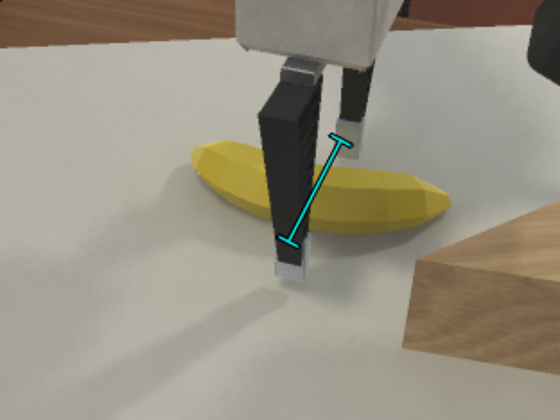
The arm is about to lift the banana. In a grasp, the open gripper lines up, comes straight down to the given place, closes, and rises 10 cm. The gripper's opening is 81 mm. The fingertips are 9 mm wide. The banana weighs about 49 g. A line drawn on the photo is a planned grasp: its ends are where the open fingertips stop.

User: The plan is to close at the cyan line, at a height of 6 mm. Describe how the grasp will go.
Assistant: It's held firmly, and lifts cleanly.
